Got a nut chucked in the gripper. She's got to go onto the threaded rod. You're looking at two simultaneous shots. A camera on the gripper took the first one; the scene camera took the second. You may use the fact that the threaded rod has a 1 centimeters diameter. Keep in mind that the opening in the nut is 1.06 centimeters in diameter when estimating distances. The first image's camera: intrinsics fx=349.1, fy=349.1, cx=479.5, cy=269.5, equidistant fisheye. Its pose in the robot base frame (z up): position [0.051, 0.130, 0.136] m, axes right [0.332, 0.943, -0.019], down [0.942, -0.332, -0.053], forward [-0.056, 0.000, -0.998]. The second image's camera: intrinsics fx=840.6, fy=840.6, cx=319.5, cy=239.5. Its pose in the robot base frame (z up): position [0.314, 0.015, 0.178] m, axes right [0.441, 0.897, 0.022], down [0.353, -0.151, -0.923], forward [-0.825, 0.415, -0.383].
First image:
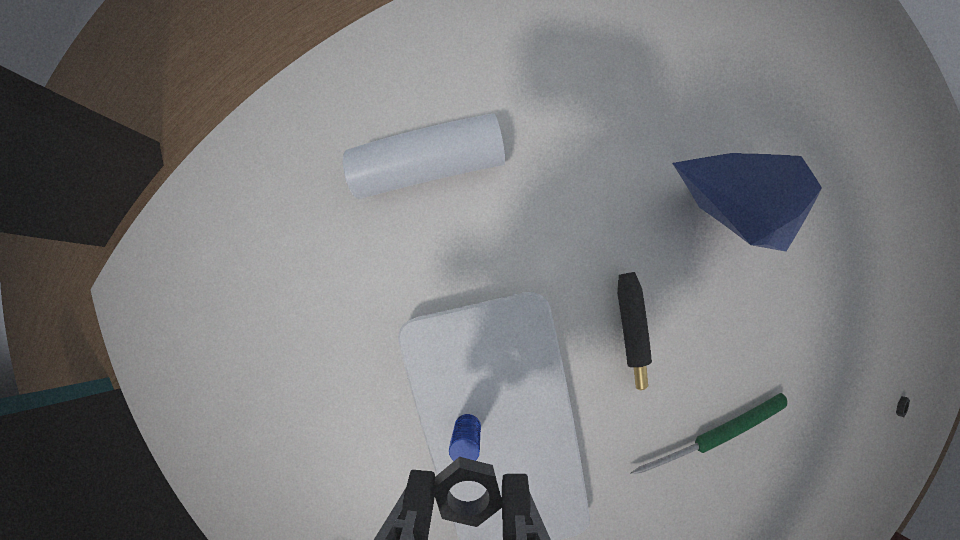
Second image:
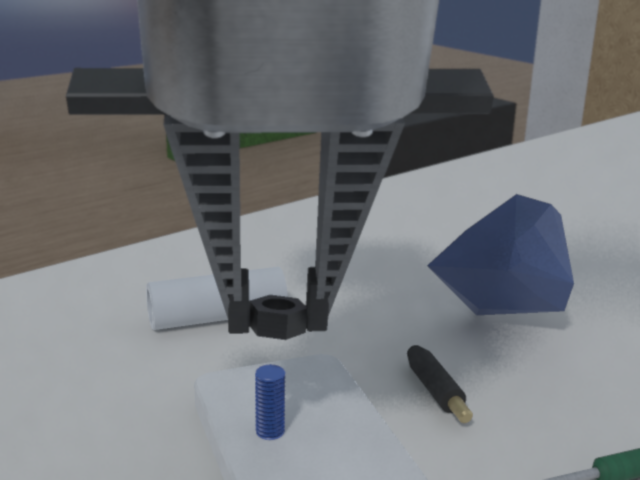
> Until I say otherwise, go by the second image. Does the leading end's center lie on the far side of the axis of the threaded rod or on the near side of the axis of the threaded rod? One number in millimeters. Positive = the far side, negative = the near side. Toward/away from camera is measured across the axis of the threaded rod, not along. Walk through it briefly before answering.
The second image: leading end at (276,329), threaded rod at (270,371)
The first image: leading end at (467,485), threaded rod at (463,452)
Let g be the gap along the axis, d the offset away from the second image's camera, and s the offset to the right in the second image
s ≈ 2.2 mm
In the second image it looks 12.9 mm out along the axis: 0.85 g + 0.52 d = 12.9
In the first image it looks 9.2 mm out along the axis: 0.46 g - 0.89 d - 0.06 s = 9.2
Solving: g = 16.4 mm, d = -2.0 mm
So: -2.0
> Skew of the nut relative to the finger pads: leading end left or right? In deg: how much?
4° left
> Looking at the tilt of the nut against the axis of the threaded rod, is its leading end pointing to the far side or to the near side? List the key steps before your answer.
Leading end at (276,329)
10 mm back along its center line: (278,299)
If it were straight, that would be at (277,301)
The difference has a component of 1.8 px to the far side
At about 1.45 px/mm, that's 1.8 / 1.45 = 1.2 mm
Its tail end leans asin(1.2 / 10) = 7° that way, so its leading end points to the near side
So: near side
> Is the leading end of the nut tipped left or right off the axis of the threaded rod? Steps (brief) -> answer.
Leading end at (276,329)
10 mm back along its center line: (278,299)
If it were straight, that would be at (277,301)
The difference has a component of 1.9 px right
At about 3.24 px/mm, that's 1.9 / 3.24 = 0.6 mm
Its tail end leans asin(0.6 / 10) = 3° that way, so its leading end points left
So: left
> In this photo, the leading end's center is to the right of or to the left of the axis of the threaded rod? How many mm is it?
2.2 mm right
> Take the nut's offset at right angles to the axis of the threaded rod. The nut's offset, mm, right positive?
2.2 mm
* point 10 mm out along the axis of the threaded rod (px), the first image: (461,467)
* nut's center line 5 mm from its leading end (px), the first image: (468,492)
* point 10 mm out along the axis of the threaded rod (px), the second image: (270,344)
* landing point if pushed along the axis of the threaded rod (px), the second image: (276,374)
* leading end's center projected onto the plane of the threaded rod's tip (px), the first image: (470,458)
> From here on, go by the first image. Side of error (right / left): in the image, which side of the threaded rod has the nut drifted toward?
Right
